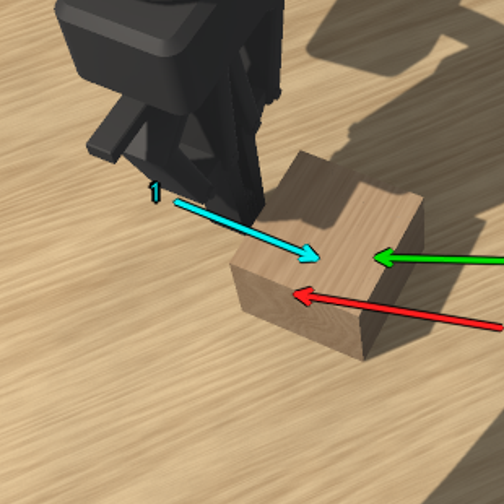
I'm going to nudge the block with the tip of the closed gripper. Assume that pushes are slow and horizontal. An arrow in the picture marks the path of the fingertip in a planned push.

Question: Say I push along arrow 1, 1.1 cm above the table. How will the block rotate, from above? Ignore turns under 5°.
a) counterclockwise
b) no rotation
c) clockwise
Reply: b

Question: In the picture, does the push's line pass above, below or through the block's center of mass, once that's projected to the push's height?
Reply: Through it

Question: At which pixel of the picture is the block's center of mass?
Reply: (331, 255)

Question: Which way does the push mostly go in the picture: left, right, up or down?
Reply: right

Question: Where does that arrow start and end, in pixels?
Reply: From (176, 201) to (315, 258)
